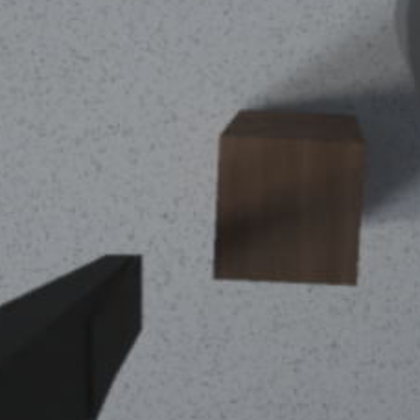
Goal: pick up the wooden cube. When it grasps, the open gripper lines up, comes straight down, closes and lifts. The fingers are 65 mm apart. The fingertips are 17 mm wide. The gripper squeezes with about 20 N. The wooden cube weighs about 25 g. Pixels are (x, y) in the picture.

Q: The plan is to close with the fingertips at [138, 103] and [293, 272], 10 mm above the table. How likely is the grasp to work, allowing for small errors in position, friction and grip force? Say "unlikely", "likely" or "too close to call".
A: unlikely
